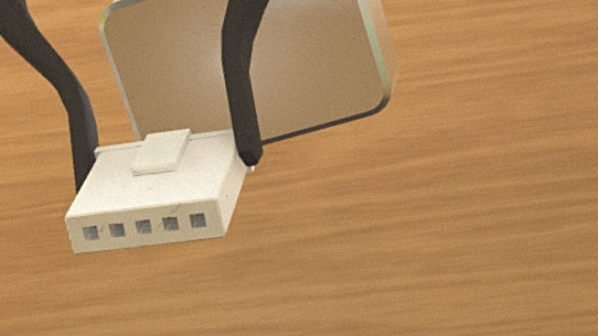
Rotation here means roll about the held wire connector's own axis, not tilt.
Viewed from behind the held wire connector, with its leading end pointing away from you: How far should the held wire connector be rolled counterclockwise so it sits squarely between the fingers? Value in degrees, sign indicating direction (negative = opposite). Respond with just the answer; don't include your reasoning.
-10
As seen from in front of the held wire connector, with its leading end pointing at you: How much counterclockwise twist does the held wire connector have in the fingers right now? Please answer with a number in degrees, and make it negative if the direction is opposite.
-10
